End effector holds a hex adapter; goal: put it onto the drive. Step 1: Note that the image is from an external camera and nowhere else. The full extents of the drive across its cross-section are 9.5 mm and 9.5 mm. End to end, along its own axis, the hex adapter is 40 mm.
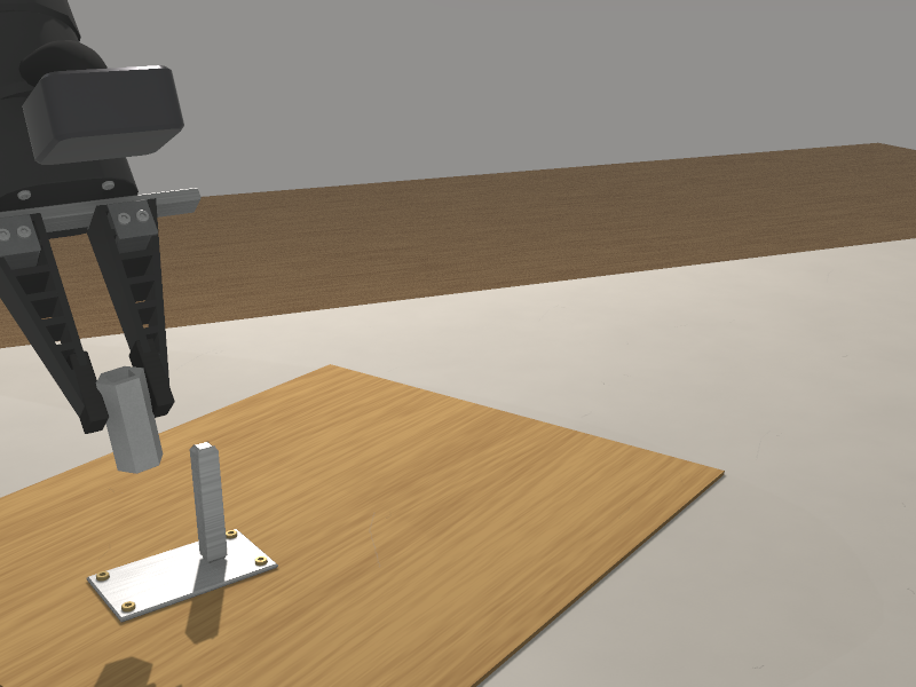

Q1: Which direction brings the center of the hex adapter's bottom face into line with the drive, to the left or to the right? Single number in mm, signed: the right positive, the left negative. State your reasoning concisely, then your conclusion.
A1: Leading end at (140, 462), drive at (203, 445)
Gap along the axis ≈ 1.2 mm
Pushed straight on, it lands at (141, 465)
Its miss has a component of 64.2 px to the left
Scale that way ≈ 2.47 px/mm
Offset = 64.2 / 2.47 = 26.0 mm
Answer: 26.0

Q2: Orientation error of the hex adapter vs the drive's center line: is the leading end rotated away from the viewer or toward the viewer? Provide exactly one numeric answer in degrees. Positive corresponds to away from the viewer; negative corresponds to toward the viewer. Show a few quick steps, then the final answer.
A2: Leading end at (140, 462)
30 mm back along its center line: (125, 397)
If it were straight, that would be at (133, 394)
The difference has a component of 0.9 px toward the viewer
At about 0.88 px/mm, that's 0.9 / 0.88 = 1.0 mm
Its upper end leans asin(1.0 / 30) = 2° that way, so its leading end points away from the viewer
Answer: 2

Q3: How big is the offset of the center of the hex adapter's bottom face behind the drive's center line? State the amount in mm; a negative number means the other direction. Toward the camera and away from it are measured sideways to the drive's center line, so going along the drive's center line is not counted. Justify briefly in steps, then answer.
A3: Leading end at (140, 462), drive at (203, 445)
Gap along the axis ≈ 1.2 mm
Pushed straight on, it lands at (141, 465)
Its miss has a component of 12.1 px toward the viewer
Scale that way ≈ 0.96 px/mm
Offset = 12.1 / 0.96 = 12.6 mm
Answer: -12.6

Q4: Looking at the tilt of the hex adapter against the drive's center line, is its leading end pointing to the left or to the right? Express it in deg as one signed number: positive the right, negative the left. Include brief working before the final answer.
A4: Leading end at (140, 462)
30 mm back along its center line: (125, 397)
If it were straight, that would be at (133, 394)
The difference has a component of 8.1 px to the left
At about 2.6 px/mm, that's 8.1 / 2.6 = 3.1 mm
Its upper end leans asin(3.1 / 30) = 6° that way, so its leading end points to the right
Answer: 6
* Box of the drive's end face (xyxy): [191, 440, 215, 450]
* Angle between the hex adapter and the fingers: 41°
